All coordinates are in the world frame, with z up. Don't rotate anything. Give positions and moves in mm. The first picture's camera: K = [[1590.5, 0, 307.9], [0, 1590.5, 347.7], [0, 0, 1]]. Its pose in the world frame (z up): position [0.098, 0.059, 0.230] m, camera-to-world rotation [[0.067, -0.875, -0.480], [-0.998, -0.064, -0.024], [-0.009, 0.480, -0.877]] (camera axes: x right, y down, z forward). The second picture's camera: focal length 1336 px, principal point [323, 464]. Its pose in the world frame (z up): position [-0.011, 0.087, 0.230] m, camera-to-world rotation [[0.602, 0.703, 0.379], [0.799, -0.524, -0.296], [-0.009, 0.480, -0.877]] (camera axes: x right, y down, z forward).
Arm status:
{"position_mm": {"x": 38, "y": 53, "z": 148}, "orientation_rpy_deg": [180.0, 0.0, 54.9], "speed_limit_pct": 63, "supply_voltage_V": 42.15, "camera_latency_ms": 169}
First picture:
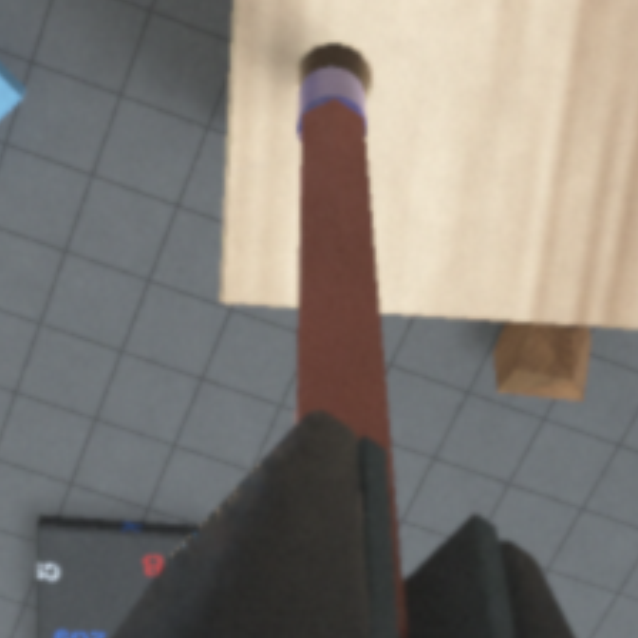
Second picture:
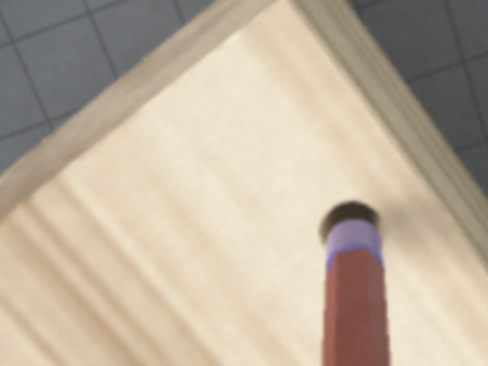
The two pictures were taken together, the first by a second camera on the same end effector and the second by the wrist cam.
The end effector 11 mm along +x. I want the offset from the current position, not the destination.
{"x": 11, "y": 0, "z": 0}

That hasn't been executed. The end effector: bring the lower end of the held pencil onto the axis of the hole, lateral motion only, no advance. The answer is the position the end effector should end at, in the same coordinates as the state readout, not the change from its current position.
{"x": 38, "y": 53, "z": 148}
